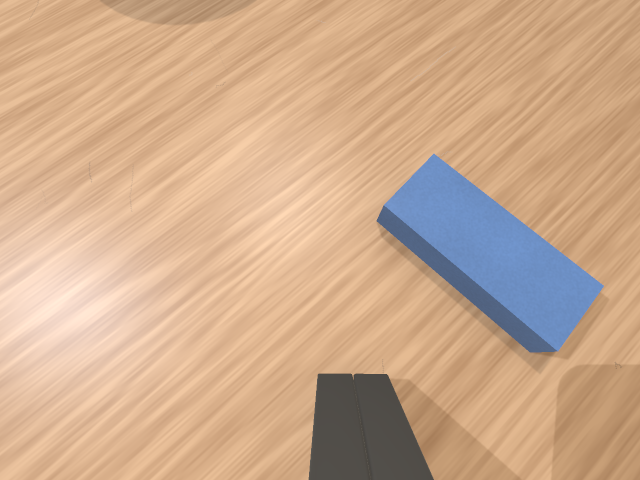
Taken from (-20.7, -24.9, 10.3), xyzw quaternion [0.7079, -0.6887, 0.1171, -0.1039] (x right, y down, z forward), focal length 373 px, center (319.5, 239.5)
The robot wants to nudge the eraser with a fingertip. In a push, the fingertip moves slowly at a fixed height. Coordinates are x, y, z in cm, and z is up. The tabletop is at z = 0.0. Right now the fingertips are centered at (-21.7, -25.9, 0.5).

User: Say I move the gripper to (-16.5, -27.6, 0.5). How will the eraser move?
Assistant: It slides, and turns clockwise by about 30° (seen from above).

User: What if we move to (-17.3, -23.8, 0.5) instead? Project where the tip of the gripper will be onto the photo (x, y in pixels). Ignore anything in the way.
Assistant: (275, 232)

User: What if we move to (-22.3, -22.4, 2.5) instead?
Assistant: (175, 448)

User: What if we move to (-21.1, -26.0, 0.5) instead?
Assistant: (354, 382)

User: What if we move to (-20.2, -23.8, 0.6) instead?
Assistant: (267, 342)

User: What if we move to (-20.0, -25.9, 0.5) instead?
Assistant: (351, 333)
